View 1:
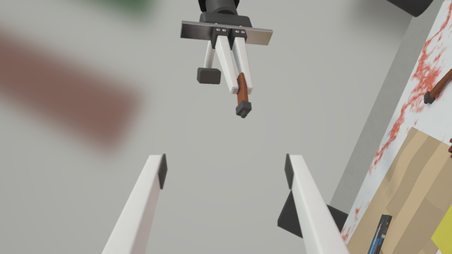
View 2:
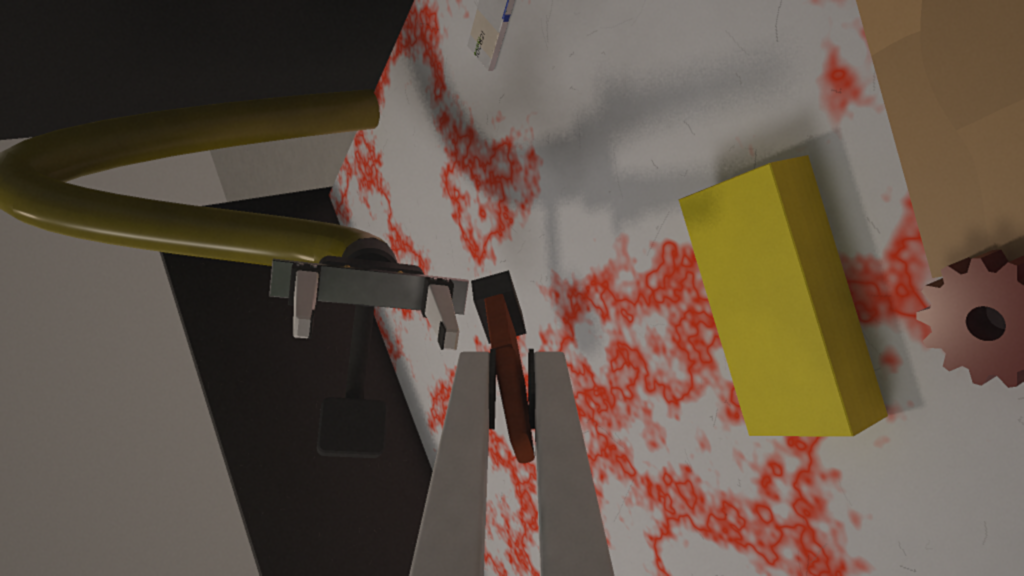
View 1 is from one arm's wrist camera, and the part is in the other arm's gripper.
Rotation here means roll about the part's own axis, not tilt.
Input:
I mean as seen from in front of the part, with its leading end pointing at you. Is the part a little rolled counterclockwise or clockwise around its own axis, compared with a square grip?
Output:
Clockwise
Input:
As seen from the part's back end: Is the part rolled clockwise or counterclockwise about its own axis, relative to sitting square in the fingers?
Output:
Counterclockwise
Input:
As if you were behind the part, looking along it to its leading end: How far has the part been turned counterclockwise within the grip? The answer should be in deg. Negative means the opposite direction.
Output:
14
